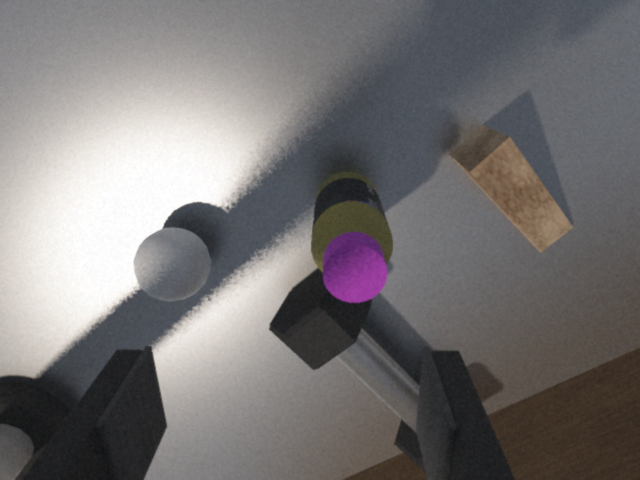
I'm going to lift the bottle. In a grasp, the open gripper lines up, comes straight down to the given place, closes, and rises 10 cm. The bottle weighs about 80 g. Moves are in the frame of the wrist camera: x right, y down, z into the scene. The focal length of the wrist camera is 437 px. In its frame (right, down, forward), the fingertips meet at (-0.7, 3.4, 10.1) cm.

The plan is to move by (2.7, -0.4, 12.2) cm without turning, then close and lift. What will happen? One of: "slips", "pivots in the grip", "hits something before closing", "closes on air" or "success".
slips
